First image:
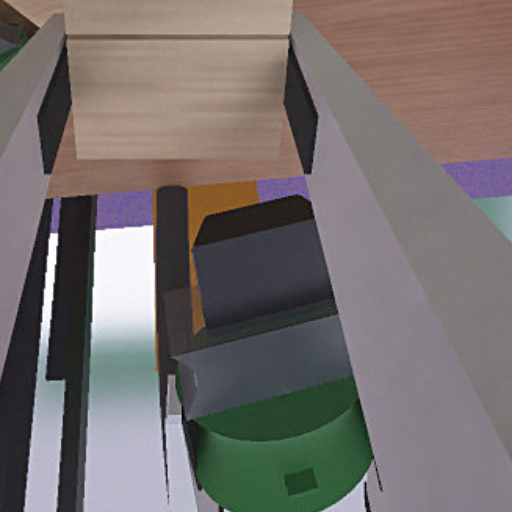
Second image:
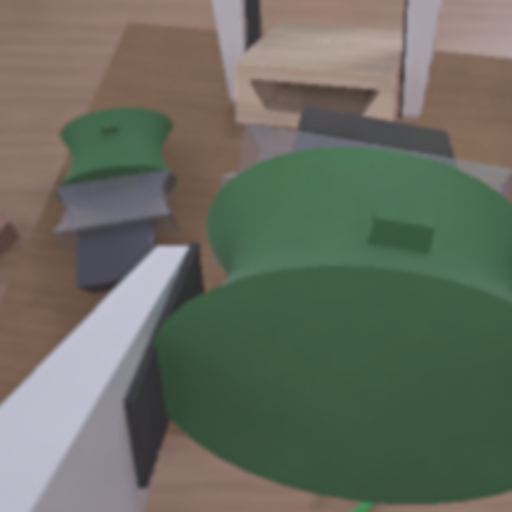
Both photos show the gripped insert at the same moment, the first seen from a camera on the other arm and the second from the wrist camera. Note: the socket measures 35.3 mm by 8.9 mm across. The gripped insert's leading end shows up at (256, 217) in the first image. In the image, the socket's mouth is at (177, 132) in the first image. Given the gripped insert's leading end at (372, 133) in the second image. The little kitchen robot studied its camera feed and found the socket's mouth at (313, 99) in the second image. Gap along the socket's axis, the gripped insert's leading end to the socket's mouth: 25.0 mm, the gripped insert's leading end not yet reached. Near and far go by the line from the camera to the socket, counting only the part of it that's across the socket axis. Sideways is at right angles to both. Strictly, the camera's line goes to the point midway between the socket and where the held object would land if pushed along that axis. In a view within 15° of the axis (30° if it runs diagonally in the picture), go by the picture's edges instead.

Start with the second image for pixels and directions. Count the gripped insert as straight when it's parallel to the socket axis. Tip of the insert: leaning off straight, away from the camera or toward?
Away
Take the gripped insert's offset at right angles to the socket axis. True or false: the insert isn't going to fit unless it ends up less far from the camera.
False
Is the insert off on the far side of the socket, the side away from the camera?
No
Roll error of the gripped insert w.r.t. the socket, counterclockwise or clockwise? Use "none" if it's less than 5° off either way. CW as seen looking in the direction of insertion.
Clockwise
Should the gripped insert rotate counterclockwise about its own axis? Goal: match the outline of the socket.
Yes
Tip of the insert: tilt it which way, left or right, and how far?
7° to the right
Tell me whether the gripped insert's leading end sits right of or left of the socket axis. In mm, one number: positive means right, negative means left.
+17
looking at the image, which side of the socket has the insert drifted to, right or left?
right
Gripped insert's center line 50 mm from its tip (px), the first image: (273, 349)
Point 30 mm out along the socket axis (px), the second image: (287, 139)
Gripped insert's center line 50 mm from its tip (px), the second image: (375, 233)
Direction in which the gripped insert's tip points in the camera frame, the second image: [-0.02, -0.36, 0.93]
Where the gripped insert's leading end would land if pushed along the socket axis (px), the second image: (385, 100)
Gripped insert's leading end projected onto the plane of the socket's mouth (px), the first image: (262, 136)
